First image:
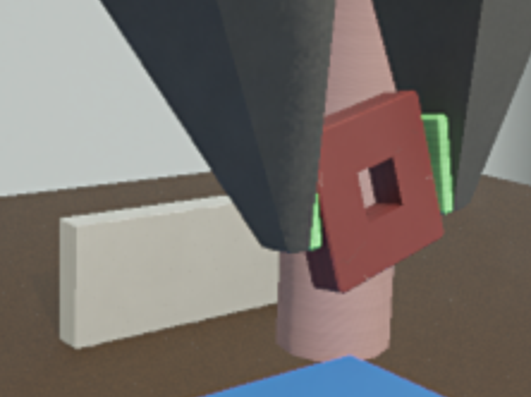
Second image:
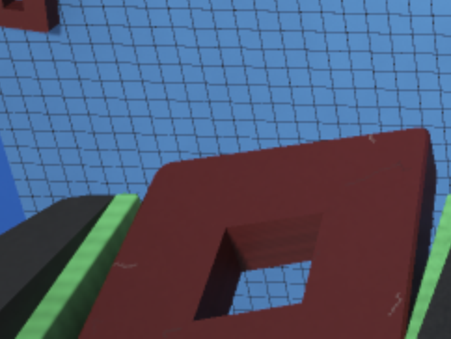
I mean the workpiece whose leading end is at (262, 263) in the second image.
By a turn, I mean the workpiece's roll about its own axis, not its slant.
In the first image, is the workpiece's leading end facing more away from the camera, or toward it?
toward
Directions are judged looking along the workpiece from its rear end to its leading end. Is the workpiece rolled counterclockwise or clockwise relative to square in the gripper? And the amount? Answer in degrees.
clockwise, 10 deg
